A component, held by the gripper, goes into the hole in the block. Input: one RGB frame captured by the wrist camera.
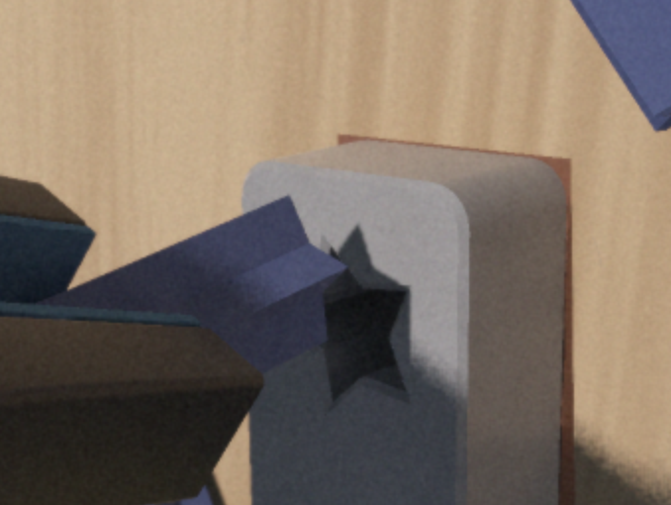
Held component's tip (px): (294, 267)
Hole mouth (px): (346, 331)
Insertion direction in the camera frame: [0.74, -0.22, 0.63]
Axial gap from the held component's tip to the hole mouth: 10.1 mm
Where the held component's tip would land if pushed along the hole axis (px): (351, 251)
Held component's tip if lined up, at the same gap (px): (291, 349)

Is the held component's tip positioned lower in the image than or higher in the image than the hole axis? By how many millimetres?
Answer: 9.3 mm higher

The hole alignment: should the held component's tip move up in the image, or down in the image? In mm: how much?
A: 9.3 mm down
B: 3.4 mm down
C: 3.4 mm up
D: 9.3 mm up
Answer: A

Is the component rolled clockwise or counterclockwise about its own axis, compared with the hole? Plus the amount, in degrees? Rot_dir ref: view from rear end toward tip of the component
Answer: 25° clockwise

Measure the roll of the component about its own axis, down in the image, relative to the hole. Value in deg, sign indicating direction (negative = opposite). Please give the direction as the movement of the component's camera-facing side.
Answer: +25

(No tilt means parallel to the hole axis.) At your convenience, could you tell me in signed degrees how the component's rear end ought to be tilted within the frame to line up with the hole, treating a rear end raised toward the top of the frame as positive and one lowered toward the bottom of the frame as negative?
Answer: +7°

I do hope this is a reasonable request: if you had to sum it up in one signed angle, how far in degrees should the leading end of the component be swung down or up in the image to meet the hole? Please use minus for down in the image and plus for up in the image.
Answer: -7°

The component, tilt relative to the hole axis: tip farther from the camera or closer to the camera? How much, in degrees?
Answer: 4° closer

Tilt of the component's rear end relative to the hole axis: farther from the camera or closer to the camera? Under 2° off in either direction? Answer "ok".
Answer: Farther

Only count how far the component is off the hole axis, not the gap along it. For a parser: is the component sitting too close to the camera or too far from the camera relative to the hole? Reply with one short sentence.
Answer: It is too close to the camera.
